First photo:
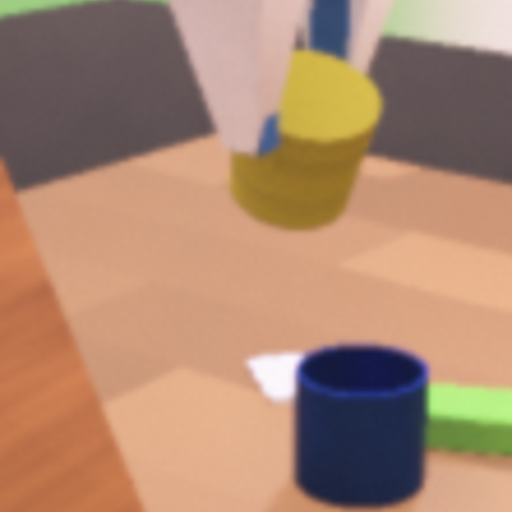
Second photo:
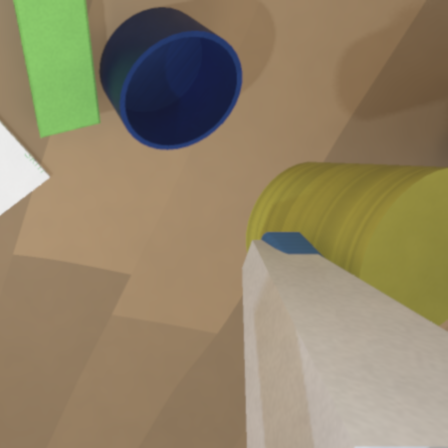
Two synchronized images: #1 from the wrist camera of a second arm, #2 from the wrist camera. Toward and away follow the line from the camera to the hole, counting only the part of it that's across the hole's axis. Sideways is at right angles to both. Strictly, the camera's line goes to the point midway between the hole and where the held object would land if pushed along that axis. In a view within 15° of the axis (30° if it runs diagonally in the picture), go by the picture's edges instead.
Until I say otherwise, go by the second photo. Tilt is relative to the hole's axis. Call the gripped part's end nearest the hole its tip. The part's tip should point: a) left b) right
b

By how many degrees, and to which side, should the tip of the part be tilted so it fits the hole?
25° to the right

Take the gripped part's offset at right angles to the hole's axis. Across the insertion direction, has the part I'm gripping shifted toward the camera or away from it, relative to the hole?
It has shifted away from the camera.
